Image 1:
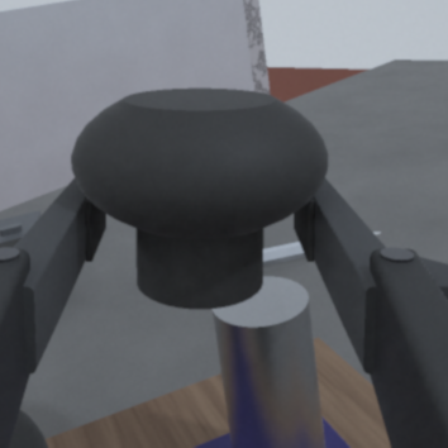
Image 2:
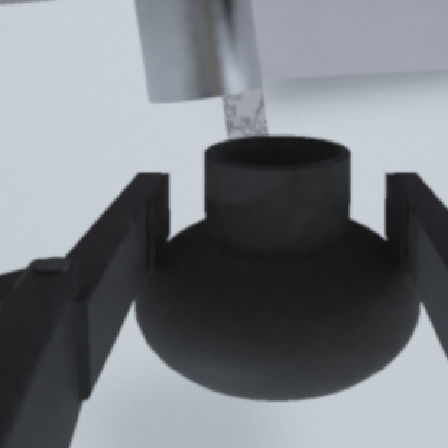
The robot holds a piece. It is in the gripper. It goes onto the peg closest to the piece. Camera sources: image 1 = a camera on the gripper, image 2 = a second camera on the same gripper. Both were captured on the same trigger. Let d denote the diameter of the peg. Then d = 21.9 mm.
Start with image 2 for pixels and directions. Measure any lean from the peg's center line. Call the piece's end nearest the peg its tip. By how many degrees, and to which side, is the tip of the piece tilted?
7° to the right
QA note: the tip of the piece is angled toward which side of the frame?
Right
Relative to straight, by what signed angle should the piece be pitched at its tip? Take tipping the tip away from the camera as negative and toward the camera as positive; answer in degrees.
-4°
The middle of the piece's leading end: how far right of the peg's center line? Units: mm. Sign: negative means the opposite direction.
11.5
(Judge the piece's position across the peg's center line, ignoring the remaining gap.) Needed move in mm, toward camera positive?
-9.9 mm
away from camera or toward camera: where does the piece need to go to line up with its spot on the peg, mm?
away from camera, 9.9 mm
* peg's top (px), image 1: [259, 299]
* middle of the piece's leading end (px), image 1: [199, 280]
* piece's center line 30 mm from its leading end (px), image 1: [199, 140]
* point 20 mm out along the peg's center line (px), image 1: [249, 216]
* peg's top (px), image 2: [206, 93]
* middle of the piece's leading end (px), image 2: [277, 150]
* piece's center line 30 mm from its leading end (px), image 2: [277, 310]
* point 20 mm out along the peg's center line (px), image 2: [220, 196]
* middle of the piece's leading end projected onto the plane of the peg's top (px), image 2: [269, 89]
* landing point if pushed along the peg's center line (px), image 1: [206, 328]
